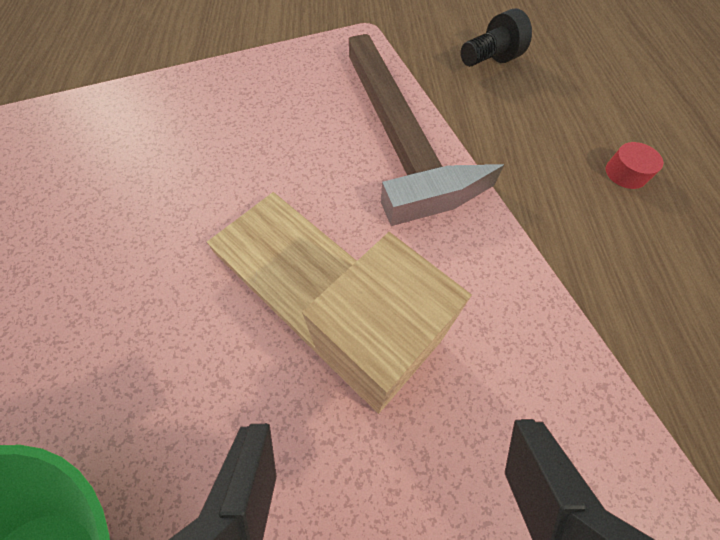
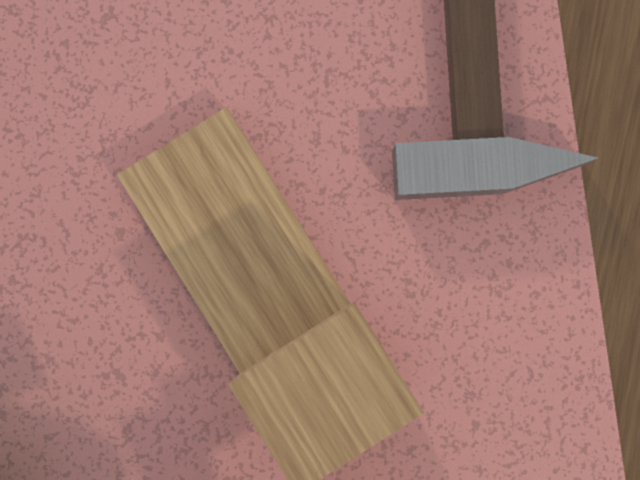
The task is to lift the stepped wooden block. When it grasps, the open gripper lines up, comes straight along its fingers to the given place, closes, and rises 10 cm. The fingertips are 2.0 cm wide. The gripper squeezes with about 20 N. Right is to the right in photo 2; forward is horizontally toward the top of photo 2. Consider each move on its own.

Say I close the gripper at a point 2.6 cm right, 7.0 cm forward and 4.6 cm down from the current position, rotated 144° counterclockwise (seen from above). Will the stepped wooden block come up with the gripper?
Yes

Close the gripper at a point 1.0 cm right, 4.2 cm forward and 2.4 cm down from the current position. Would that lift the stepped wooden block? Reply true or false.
false

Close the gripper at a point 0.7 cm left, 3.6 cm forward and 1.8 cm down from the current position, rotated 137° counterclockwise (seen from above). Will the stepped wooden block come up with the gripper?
Yes
